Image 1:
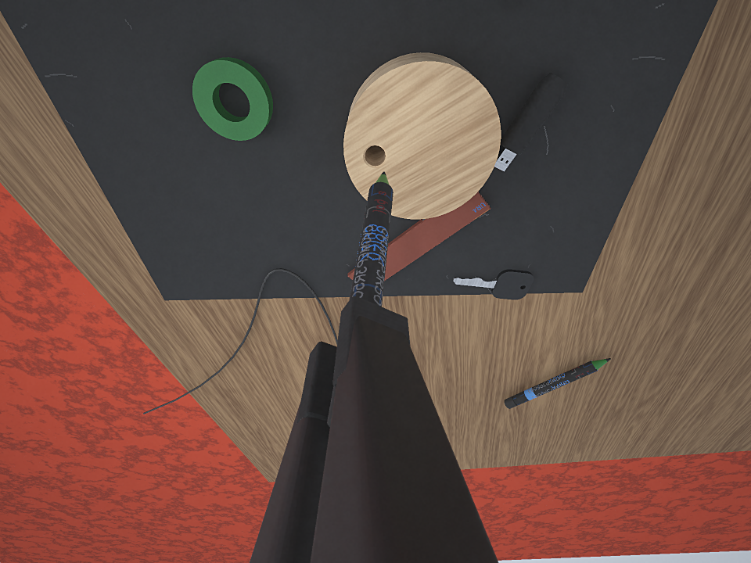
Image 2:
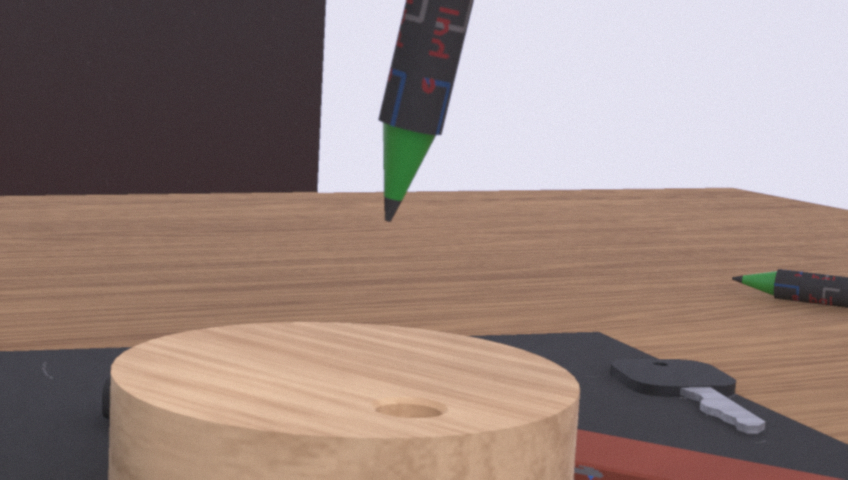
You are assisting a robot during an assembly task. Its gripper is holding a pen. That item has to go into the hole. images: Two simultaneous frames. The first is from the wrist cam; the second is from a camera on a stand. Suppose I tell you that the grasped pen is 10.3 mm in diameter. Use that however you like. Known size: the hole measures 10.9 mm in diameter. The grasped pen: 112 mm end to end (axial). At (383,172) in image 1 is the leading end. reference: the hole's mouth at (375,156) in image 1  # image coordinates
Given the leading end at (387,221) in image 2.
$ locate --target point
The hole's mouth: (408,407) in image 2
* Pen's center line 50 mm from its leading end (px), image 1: (373,249)
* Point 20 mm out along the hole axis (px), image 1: (374,172)
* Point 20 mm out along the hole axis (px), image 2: (415,284)
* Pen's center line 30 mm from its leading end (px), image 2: (431,35)
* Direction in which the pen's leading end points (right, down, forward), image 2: [-0.23, 0.96, 0.17]
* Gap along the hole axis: 29.4 mm
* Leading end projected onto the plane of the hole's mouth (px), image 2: (378,401)
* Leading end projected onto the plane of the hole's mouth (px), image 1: (383,149)
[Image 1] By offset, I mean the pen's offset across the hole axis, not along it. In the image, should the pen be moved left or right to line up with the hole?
Left
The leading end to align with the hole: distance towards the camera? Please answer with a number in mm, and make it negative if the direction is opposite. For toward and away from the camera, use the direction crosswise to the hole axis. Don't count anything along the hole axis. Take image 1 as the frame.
-3.7
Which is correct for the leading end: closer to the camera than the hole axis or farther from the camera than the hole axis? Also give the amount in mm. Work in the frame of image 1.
Closer, 3.7 mm
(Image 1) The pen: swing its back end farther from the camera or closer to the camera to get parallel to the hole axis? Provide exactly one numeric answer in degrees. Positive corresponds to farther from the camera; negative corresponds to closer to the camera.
-9
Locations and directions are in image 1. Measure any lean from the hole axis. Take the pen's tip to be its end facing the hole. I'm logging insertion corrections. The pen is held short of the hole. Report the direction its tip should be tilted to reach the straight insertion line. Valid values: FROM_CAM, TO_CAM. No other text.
FROM_CAM
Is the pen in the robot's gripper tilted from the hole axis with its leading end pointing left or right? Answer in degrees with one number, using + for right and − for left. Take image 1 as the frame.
+5
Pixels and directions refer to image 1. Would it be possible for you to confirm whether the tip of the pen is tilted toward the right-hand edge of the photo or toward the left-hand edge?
It is tilted toward the right-hand edge.
